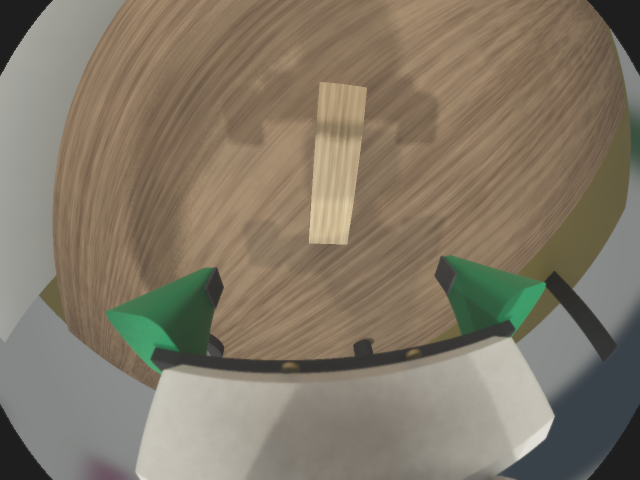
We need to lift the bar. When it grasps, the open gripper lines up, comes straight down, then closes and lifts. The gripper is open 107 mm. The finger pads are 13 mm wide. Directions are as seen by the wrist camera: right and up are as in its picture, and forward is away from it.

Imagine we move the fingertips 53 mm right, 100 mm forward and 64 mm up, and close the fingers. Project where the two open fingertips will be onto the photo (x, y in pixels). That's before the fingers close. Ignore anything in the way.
[326, 188] and [431, 189]

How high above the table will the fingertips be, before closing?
8 mm

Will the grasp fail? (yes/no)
yes

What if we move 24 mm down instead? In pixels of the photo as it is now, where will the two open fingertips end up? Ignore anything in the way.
[224, 324] and [433, 311]

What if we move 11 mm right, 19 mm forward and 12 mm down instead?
[255, 294] and [436, 281]

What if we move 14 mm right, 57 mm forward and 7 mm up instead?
[272, 255] and [416, 248]

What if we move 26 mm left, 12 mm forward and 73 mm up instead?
[196, 146] and [380, 134]
